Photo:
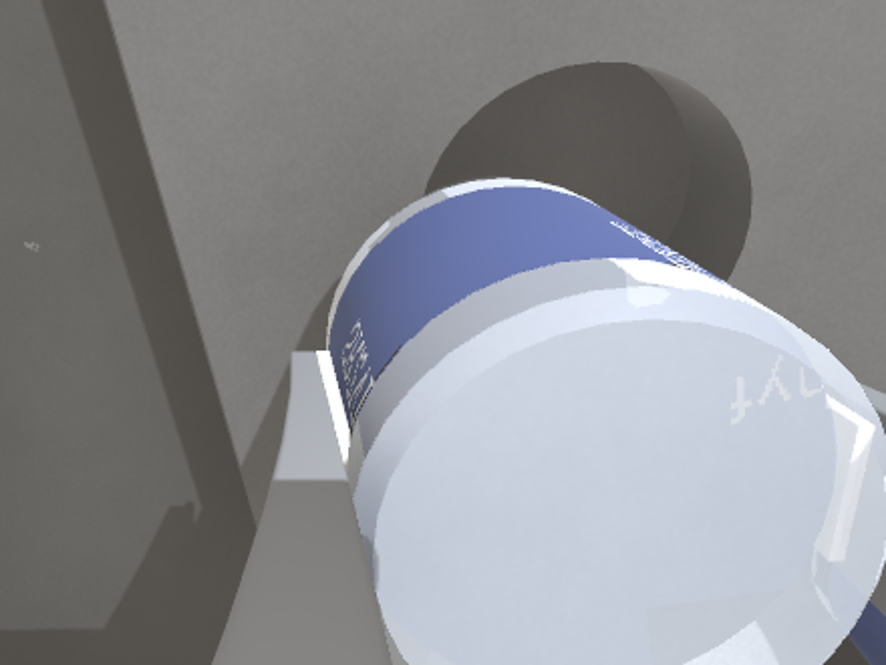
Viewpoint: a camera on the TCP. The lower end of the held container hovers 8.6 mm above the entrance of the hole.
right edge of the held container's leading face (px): [639, 339]
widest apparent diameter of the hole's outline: 345 px
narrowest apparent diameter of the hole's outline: 296 px
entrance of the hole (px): [581, 228]
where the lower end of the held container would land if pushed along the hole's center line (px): [476, 311]
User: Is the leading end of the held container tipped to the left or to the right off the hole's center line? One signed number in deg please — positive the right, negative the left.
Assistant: 0
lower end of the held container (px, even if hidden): [489, 337]
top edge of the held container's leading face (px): [501, 190]
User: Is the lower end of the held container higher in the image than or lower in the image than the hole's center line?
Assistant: lower
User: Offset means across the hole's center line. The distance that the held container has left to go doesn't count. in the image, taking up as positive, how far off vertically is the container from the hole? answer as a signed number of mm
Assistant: -13.4 mm
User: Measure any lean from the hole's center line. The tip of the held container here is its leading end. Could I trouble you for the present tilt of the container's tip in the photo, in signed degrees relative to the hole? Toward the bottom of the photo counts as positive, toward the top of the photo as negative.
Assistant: +5°
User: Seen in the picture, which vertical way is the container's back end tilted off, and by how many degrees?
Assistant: Up, 5°
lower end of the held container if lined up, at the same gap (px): [602, 249]
